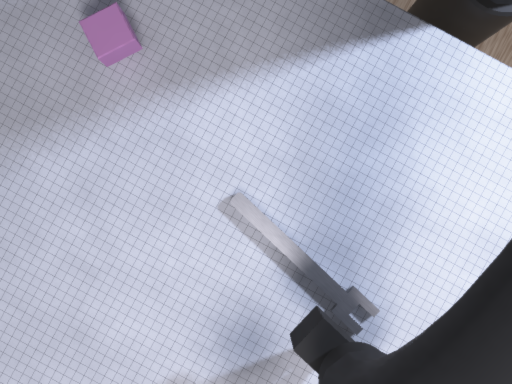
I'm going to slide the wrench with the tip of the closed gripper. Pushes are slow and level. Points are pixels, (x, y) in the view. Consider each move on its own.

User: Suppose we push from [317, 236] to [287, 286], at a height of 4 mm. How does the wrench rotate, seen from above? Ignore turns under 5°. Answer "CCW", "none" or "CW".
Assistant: CCW

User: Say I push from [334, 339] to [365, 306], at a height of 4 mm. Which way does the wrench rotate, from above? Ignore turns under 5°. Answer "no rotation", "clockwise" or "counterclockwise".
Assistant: counterclockwise

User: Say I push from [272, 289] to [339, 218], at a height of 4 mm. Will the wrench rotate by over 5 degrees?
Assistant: Yes
